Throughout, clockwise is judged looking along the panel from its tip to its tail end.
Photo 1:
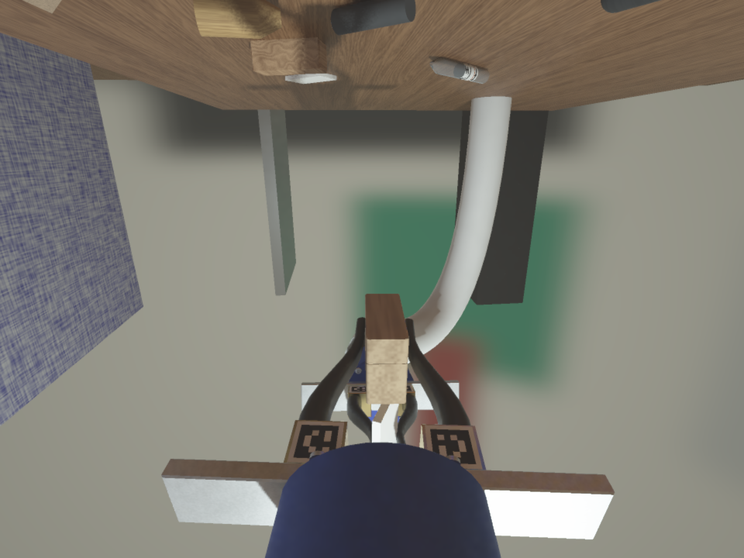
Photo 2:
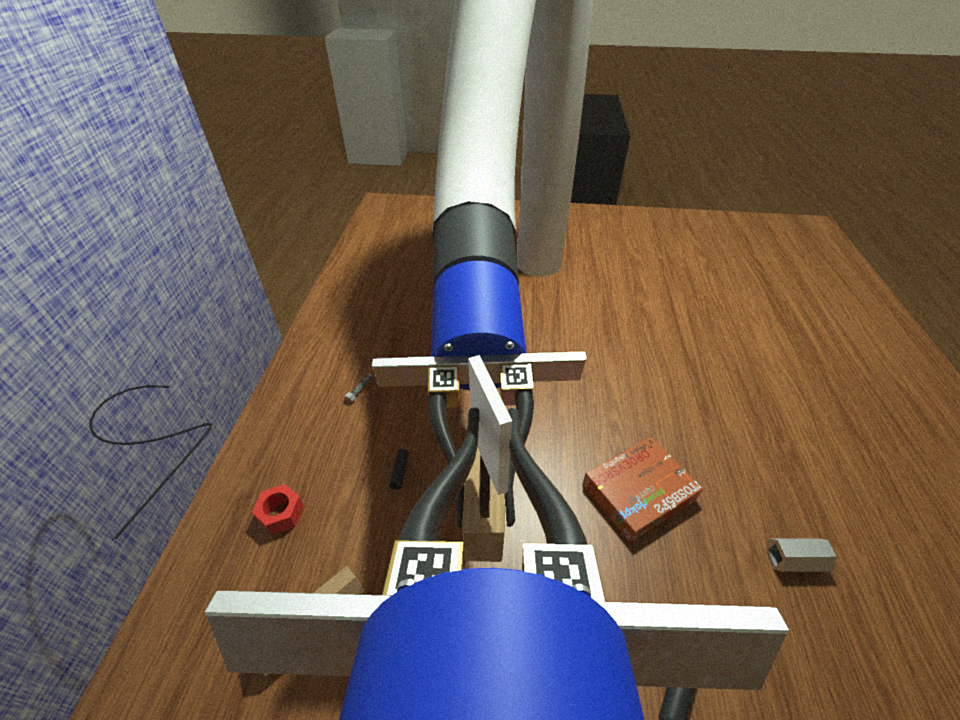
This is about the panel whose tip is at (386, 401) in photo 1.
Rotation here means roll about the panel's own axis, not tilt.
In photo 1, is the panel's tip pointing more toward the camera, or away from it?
Toward

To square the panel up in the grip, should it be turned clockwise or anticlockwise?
Anticlockwise

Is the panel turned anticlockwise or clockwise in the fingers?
Clockwise
